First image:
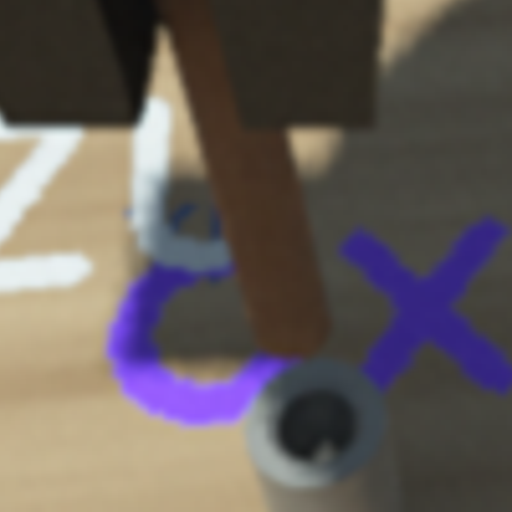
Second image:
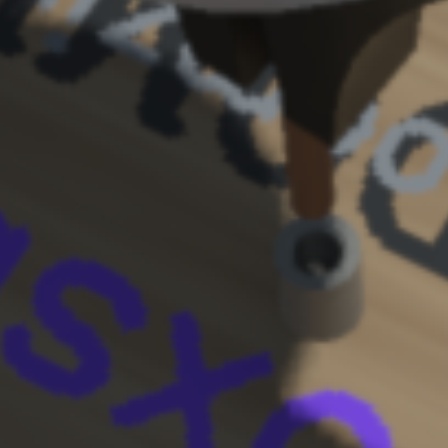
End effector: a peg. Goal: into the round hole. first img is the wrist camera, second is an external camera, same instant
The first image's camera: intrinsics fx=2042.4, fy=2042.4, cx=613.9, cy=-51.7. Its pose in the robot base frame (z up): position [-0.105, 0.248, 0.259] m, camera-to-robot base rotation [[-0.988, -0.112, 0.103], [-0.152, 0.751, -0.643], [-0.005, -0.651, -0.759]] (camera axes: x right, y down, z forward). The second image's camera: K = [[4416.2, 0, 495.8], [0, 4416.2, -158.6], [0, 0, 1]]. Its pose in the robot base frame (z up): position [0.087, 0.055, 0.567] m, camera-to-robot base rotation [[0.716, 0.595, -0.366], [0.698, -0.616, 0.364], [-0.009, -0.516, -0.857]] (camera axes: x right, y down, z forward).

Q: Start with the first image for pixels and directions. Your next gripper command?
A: It's lined up and straight, so slide it straight in.
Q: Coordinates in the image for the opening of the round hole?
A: (315, 421)
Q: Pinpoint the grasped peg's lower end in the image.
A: (292, 326)
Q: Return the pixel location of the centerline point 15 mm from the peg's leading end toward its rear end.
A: (257, 190)
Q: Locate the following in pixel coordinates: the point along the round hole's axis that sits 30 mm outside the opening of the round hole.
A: (252, 162)
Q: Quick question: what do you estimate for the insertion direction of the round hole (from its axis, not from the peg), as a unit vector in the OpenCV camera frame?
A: [0.00, 0.65, 0.76]
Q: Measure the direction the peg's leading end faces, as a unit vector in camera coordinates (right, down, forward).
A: [0.01, 0.65, 0.76]
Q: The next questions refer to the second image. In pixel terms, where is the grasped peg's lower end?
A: (312, 199)
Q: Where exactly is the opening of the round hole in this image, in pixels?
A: (317, 250)
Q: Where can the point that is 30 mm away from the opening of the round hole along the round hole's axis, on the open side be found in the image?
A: (304, 122)
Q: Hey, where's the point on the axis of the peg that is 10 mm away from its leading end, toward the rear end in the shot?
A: (308, 156)
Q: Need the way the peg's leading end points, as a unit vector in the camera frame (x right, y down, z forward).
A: [0.00, 0.52, 0.86]
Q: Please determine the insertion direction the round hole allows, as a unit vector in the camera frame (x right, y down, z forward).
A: [0.01, 0.52, 0.86]
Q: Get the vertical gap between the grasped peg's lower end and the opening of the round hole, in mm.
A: 12.4
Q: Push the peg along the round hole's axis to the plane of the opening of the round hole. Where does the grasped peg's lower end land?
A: (317, 250)
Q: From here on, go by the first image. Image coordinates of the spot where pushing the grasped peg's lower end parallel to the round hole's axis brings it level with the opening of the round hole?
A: (315, 421)
